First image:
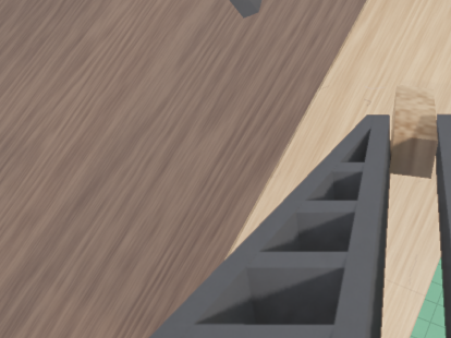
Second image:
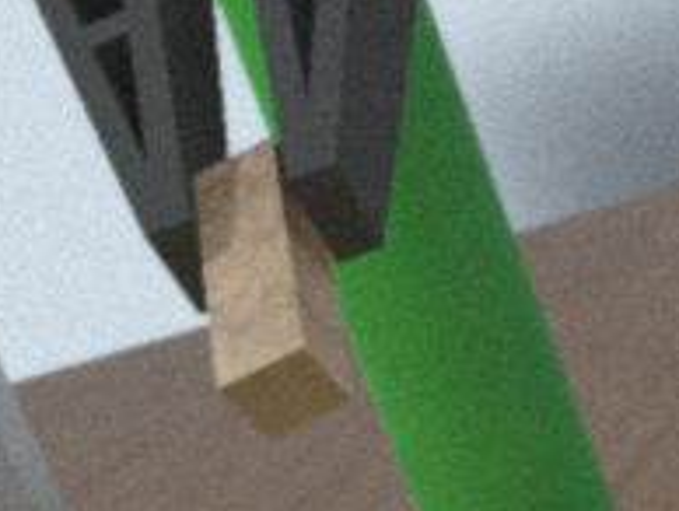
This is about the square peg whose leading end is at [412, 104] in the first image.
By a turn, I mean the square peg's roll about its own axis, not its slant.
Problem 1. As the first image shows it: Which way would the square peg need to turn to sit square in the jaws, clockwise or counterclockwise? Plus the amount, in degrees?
Counterclockwise, 8°

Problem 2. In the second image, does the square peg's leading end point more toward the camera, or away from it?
Toward
